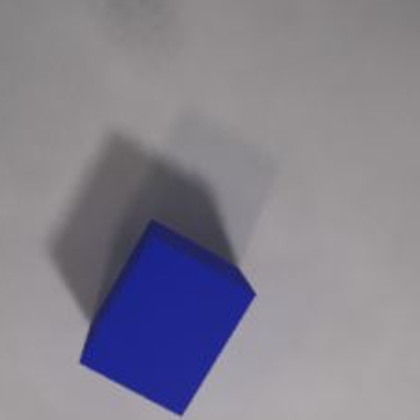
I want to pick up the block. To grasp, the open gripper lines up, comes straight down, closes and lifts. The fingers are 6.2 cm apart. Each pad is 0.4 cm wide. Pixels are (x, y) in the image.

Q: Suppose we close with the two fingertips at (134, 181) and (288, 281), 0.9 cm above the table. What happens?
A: The fingers miss it, and close on air.
